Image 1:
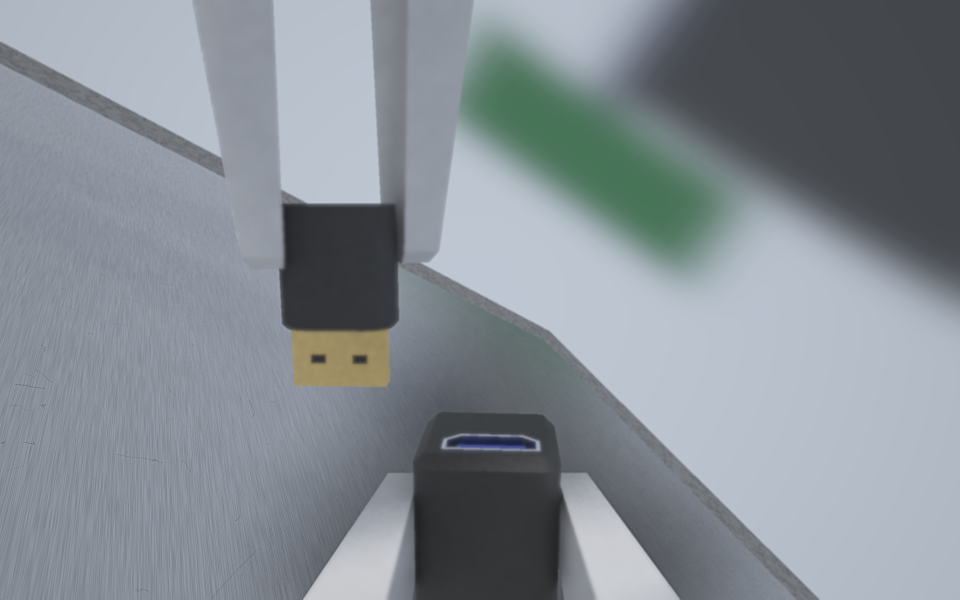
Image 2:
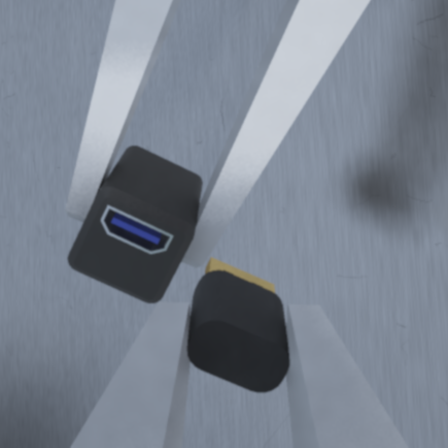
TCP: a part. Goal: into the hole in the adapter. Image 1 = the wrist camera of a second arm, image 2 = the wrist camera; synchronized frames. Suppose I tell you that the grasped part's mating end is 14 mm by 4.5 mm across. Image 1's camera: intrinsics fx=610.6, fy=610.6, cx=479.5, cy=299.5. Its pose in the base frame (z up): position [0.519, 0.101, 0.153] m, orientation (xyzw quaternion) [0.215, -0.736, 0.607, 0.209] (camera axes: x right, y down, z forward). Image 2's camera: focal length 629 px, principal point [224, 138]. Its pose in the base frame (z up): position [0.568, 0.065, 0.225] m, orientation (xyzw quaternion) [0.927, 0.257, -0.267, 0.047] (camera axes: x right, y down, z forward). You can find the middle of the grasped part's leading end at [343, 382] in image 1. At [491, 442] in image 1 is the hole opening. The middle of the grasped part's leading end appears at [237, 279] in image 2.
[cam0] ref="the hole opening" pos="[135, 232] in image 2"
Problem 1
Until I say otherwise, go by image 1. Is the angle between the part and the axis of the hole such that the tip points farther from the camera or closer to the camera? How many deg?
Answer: 0 degrees
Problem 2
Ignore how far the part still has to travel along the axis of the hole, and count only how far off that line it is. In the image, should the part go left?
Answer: No
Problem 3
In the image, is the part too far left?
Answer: Yes
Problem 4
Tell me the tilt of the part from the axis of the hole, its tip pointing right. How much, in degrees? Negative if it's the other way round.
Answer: 0
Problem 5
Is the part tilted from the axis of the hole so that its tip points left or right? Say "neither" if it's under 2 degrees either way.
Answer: neither
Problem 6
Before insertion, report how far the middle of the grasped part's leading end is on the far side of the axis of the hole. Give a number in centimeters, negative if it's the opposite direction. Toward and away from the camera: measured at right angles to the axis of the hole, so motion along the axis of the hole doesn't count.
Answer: -0.2
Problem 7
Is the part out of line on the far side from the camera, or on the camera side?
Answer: On the camera side, 2 mm.
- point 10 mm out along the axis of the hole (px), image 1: [491, 383]
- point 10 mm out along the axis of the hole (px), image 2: [127, 251]
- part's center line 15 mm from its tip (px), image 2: [238, 318]
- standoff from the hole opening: 1.1 cm
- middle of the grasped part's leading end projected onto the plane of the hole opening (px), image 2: [237, 255]
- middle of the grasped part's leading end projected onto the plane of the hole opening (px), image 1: [346, 452]
